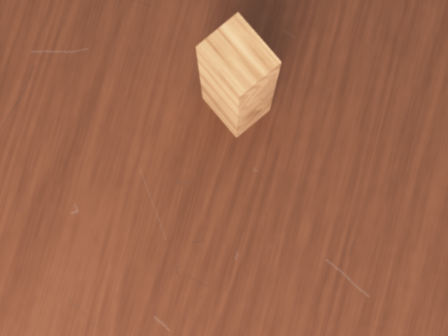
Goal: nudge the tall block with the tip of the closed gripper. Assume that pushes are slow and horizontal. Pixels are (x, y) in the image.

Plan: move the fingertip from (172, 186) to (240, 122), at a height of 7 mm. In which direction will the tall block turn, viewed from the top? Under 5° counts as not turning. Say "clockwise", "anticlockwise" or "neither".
anticlockwise
